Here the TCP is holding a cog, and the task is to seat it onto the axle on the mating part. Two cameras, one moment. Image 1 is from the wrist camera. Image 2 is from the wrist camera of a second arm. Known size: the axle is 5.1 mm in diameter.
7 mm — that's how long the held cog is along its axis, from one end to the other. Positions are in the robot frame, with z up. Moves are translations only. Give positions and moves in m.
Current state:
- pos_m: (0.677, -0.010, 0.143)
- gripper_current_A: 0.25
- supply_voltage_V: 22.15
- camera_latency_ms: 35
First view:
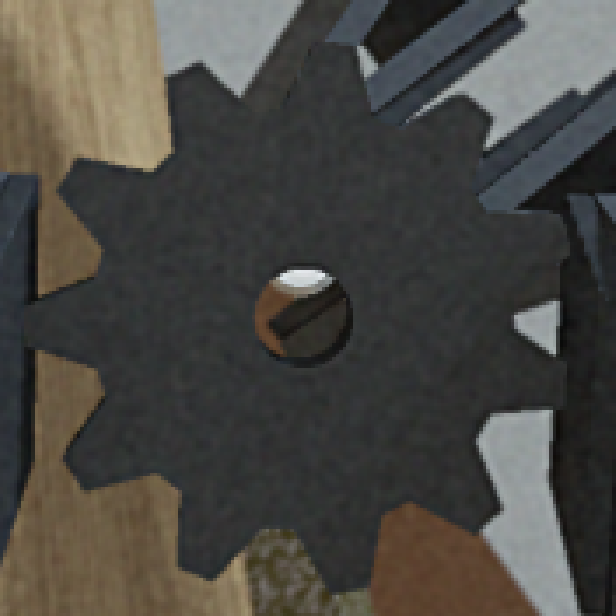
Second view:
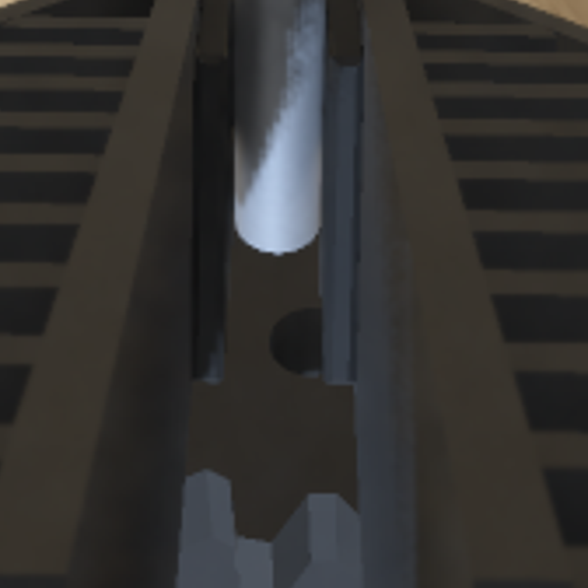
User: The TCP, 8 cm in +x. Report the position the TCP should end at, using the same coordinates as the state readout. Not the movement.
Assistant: (0.757, -0.010, 0.143)
